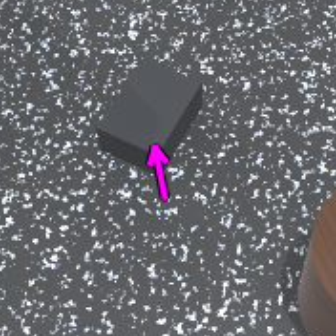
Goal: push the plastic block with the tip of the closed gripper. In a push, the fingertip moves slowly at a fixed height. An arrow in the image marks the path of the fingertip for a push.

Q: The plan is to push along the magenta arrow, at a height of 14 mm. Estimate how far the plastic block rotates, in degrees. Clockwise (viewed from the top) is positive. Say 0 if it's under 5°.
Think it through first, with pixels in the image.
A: The push goes from (164, 197) to (155, 147).
In the image, it goes mostly up.
The center of mass is at (151, 116). Projected to the push's height, it's at (150, 112).
The push's line passes through the center of mass.
Pushing up, through the center of mass, slides it with almost no turn.
Answer: 0
